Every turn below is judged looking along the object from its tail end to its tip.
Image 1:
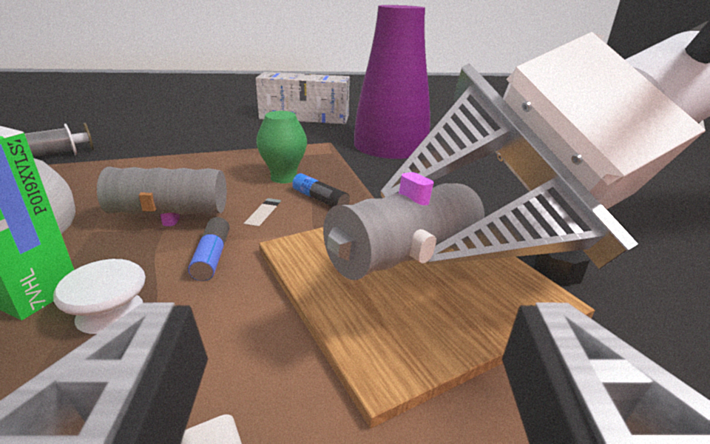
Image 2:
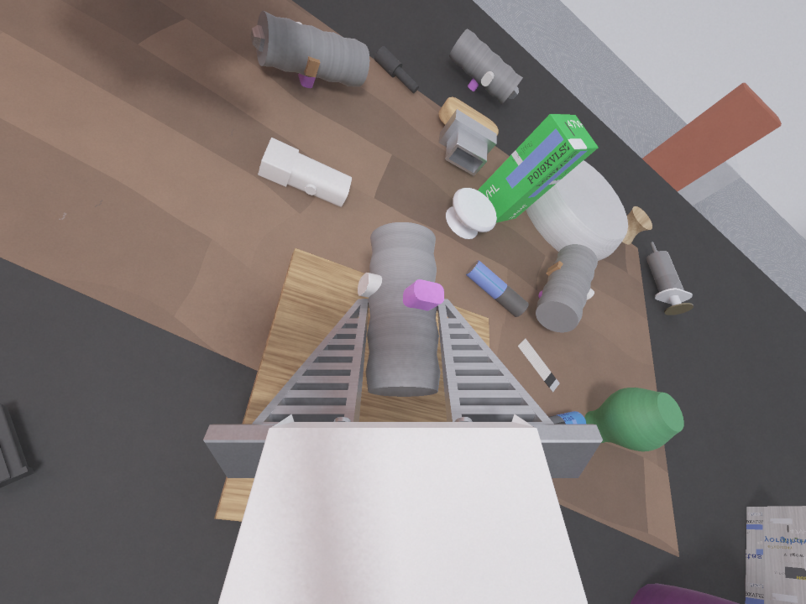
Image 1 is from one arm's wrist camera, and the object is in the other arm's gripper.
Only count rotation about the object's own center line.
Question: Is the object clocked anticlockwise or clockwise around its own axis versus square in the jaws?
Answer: Clockwise
